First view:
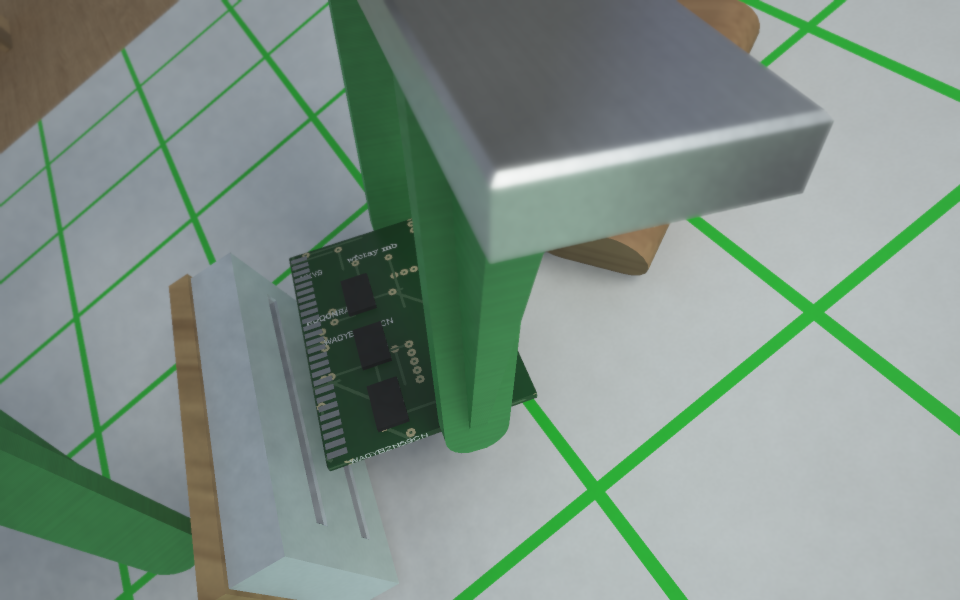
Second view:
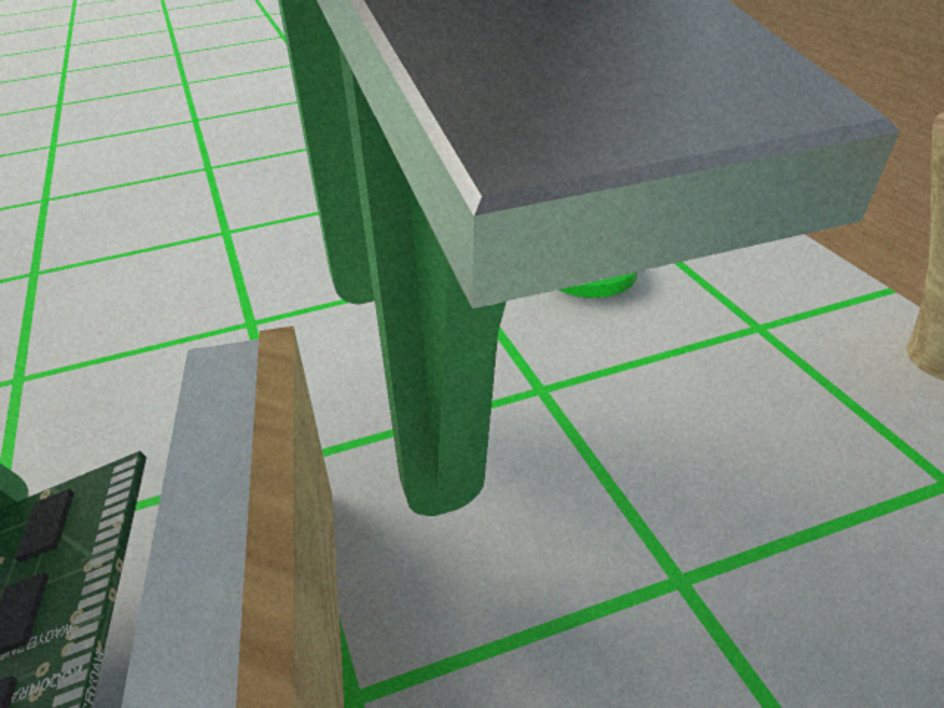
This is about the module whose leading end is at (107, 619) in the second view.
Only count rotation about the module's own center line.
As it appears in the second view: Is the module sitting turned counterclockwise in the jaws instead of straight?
no
